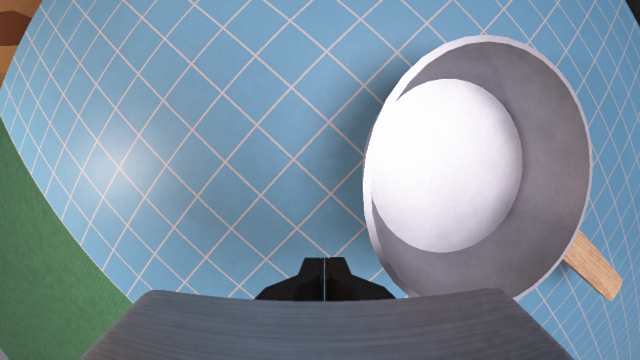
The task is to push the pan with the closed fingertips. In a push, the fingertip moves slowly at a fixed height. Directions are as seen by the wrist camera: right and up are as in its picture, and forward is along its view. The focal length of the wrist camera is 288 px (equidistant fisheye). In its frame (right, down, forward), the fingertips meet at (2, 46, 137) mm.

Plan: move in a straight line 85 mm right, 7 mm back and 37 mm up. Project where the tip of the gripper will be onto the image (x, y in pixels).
(490, 197)

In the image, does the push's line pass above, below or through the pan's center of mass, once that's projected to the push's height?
Through it

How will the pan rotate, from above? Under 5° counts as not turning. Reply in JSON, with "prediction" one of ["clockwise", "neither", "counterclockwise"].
{"prediction": "neither"}
